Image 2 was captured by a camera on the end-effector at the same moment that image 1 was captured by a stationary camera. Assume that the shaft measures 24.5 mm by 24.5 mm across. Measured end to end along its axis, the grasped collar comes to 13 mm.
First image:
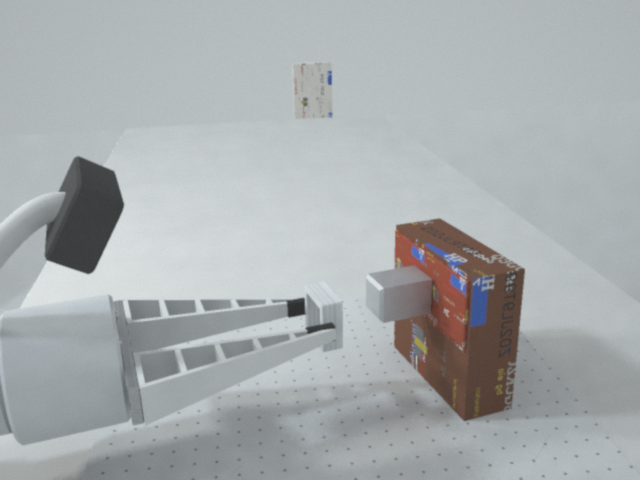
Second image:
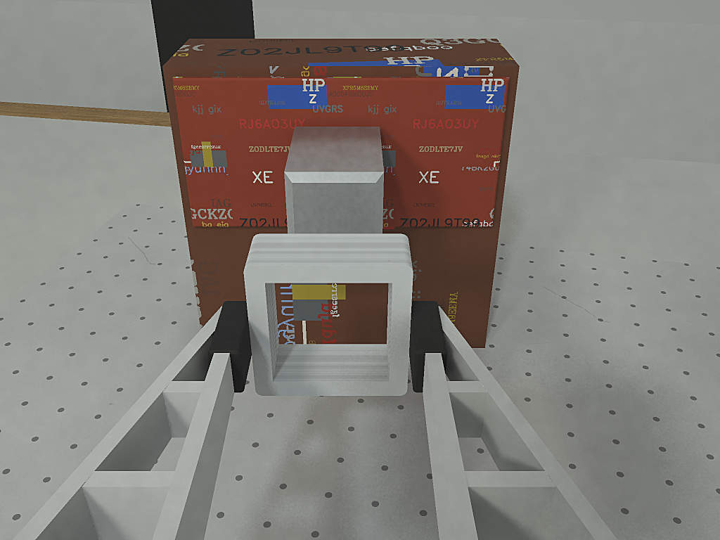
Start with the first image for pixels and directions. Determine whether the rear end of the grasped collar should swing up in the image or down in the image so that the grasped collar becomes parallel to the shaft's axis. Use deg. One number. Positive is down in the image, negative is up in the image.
0.0
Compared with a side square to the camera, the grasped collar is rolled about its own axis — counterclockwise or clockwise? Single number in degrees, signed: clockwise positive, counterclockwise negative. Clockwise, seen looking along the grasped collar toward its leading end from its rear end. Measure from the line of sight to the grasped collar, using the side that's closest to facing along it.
+29.2
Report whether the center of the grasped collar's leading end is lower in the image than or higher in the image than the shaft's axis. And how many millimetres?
5.1 mm lower
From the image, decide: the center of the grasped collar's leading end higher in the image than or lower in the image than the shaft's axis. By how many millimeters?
5.1 mm lower
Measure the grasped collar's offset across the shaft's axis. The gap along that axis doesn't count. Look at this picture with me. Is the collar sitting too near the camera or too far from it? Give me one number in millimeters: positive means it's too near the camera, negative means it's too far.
-2.8 mm
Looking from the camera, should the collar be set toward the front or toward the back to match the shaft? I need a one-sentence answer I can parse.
It should be set toward the front.
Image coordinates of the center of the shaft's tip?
x=372, y=298
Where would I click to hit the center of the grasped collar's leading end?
x=333, y=314
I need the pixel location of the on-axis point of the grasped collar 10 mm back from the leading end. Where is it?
x=318, y=317
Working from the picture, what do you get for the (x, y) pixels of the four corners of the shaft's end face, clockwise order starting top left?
x=366, y=278, x=379, y=290, x=379, y=319, x=366, y=306
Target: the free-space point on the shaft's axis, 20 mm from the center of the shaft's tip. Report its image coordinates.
x=343, y=304
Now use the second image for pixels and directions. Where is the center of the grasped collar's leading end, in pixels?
x=331, y=298
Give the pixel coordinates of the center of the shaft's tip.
x=334, y=220
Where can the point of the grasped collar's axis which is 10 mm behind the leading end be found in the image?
x=330, y=325
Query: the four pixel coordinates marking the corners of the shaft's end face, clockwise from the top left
x=292, y=182, x=375, y=182, x=374, y=255, x=295, y=255
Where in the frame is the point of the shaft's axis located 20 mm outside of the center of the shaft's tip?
x=332, y=259
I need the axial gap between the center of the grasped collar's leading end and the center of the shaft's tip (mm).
27.3
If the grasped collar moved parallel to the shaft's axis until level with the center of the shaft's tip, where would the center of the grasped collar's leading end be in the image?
x=335, y=240
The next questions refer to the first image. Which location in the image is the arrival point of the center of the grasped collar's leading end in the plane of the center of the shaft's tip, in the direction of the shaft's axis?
x=372, y=306
